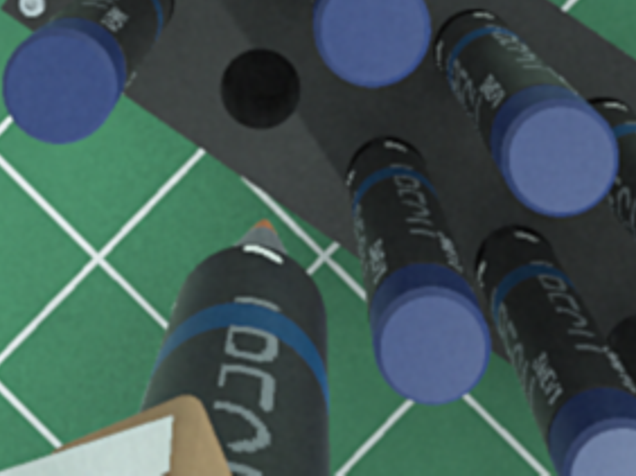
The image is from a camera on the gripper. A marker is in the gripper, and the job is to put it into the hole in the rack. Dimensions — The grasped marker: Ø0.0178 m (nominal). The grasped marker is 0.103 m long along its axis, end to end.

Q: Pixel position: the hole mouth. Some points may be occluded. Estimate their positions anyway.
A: (260, 88)

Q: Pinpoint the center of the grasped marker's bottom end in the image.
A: (264, 226)

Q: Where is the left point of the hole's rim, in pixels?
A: (220, 88)

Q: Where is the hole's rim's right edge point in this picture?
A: (300, 89)

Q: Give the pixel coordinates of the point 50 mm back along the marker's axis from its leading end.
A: (237, 406)

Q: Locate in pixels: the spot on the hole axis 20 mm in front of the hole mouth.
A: (257, 114)

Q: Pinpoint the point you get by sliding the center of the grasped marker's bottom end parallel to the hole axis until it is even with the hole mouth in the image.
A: (274, 83)

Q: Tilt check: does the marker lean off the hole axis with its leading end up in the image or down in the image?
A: Down

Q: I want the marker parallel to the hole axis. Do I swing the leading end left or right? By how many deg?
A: Left, 1 deg

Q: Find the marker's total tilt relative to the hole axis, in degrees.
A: 3 deg
